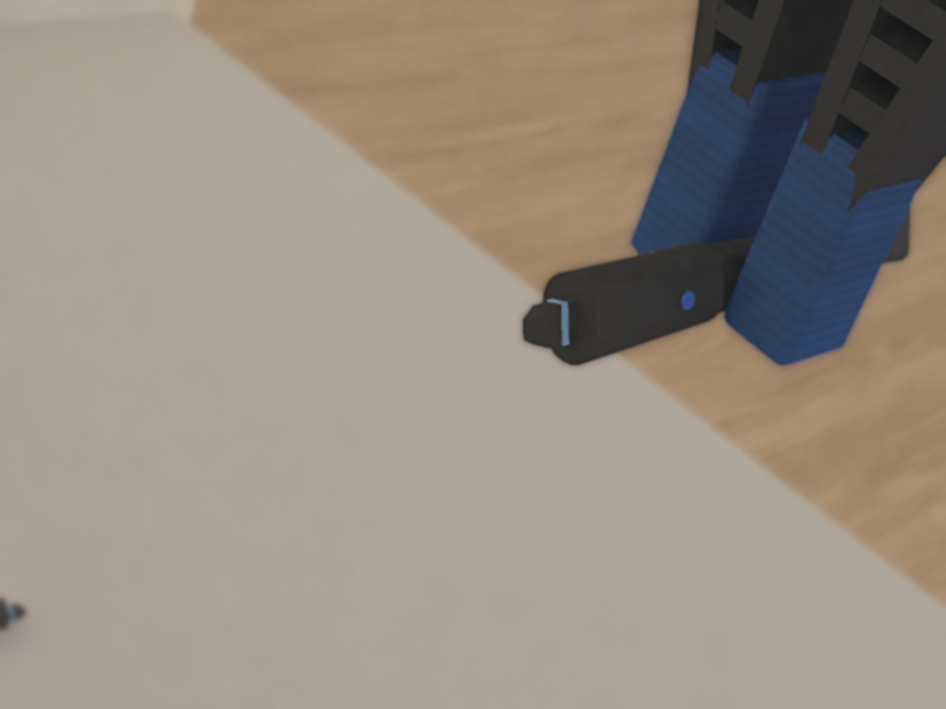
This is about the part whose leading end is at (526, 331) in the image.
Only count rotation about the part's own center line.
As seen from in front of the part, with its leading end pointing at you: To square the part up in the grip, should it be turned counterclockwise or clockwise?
Clockwise
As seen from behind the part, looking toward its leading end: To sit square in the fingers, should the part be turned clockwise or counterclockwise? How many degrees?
25 degrees counterclockwise
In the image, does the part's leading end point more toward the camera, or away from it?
Toward
